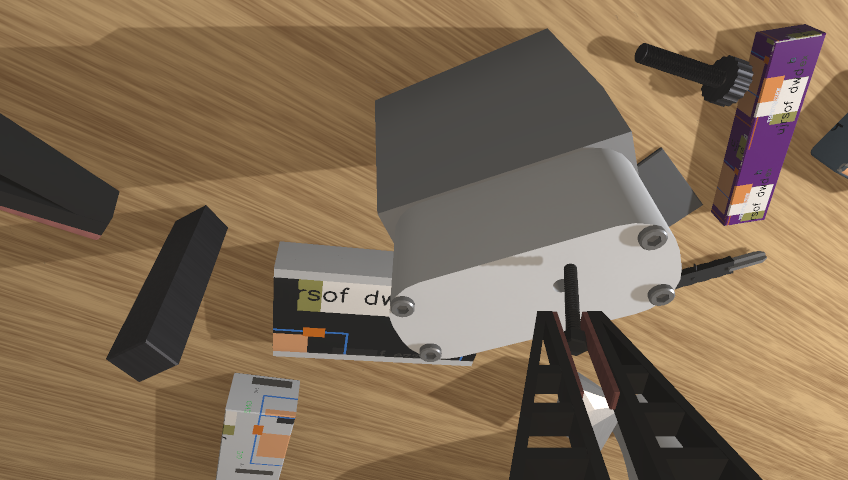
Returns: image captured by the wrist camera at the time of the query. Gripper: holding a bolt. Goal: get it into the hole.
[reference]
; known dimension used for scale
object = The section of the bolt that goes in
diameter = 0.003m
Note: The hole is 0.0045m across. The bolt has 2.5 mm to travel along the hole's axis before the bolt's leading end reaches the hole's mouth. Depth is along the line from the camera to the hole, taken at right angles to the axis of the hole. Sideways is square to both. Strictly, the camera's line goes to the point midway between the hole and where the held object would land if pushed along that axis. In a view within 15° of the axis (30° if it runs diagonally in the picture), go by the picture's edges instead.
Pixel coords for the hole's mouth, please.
[562, 285]

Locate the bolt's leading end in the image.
[570, 268]

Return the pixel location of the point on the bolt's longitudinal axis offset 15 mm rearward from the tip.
[572, 317]

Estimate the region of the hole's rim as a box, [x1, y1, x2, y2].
[552, 278, 571, 292]

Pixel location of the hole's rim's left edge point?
[553, 288]

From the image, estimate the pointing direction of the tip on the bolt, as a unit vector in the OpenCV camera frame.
[0.18, -0.63, 0.75]

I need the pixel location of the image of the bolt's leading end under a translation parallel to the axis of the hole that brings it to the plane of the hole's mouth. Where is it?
[568, 260]

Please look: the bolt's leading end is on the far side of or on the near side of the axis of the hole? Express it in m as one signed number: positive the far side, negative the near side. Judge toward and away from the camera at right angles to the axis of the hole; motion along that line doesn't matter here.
-0.0074

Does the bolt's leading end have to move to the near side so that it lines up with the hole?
No

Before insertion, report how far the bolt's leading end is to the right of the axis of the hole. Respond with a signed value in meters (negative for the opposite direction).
0.0029

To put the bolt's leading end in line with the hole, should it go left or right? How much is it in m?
0.0029 m left
